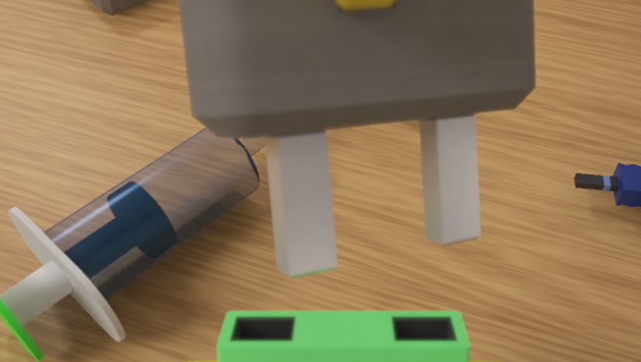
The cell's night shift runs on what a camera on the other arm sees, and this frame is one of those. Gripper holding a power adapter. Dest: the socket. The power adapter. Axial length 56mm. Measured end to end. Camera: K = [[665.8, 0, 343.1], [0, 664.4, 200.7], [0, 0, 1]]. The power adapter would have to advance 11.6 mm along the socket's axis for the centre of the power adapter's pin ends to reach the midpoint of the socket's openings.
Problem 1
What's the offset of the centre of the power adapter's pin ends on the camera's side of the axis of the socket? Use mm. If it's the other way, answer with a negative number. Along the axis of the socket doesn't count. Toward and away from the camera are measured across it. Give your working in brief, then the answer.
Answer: Tip at [384, 255], socket at [343, 328]
Gap along the axis ≈ 11.6 mm
Pushed straight in, it lands at [382, 331]
Its miss has a component of 2.2 px towards the camera
Scale that way ≈ 4.06 px/mm
Offset = 2.2 / 4.06 = 0.5 mm
Answer: 0.5

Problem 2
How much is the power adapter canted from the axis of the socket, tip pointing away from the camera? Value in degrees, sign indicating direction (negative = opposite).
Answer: -12

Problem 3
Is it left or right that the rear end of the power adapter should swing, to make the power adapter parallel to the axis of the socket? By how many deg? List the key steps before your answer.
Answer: Tip at [384, 255]
30 mm back along its center line: [368, 18]
If it were straight, that would be at [390, 18]
The difference has a component of 20.9 px left
At about 8.52 px/mm, that's 20.9 / 8.52 = 2.5 mm
Its rear end leans asin(2.5 / 30) = 5° that way, so its tip points right
Answer: 5° right

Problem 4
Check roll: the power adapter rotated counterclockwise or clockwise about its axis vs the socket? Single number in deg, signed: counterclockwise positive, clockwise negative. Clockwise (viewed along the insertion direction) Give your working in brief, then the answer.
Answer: Across its tip, its midline runs from [283, 276] to [471, 237]
Matched to the socket, that would run from [276, 263] to [493, 247]
So it's rolled about 28° counterclockwise
Answer: 28
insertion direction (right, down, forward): [0.00, 0.93, 0.38]
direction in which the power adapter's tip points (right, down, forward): [0.07, 0.98, 0.17]
